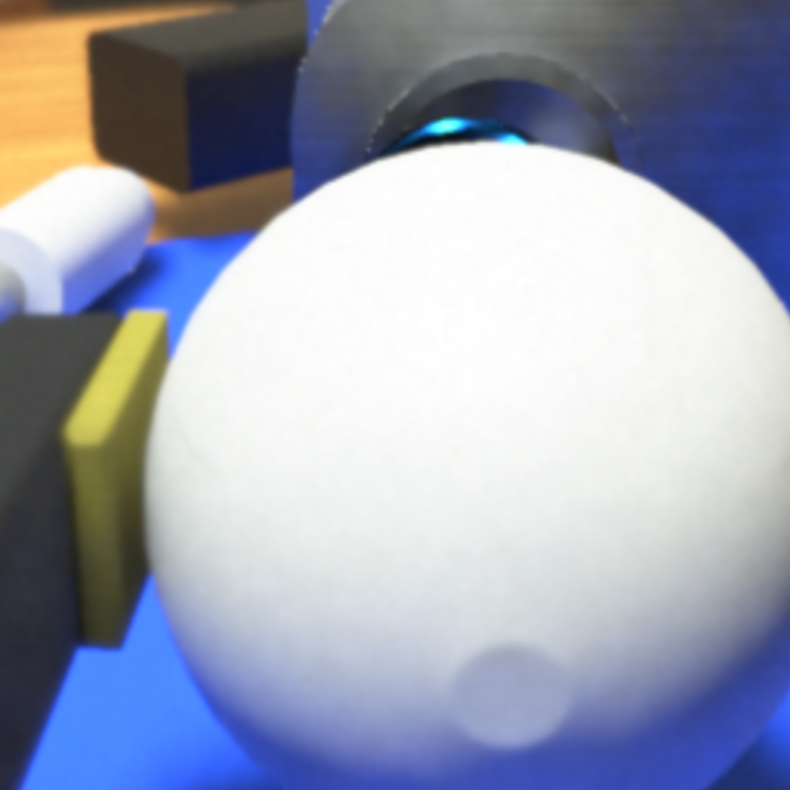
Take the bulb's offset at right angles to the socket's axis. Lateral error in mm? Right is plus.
-3 mm
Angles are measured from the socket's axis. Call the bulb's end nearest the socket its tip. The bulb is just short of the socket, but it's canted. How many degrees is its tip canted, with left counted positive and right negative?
+3°
